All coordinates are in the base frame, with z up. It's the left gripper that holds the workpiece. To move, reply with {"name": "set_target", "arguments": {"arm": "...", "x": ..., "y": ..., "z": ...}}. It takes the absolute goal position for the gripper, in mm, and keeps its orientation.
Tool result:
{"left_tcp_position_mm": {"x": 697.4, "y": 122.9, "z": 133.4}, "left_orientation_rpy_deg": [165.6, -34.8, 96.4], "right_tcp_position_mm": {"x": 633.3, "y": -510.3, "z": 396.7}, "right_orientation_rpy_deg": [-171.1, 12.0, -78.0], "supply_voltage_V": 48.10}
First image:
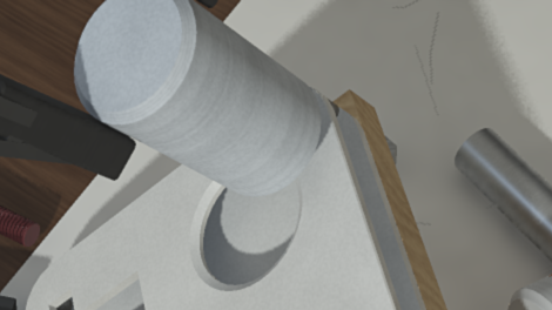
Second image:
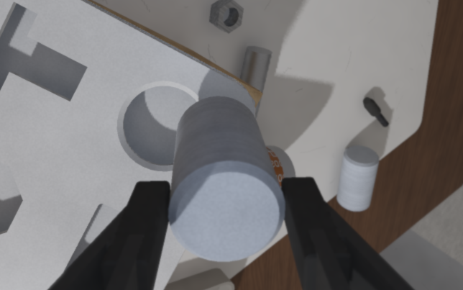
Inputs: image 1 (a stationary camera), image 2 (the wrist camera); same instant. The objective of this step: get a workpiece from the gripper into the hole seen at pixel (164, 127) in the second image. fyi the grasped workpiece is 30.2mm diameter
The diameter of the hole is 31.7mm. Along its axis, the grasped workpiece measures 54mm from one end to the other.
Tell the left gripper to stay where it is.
{"name": "set_target", "arguments": {"arm": "left", "x": 697.4, "y": 122.9, "z": 133.4}}
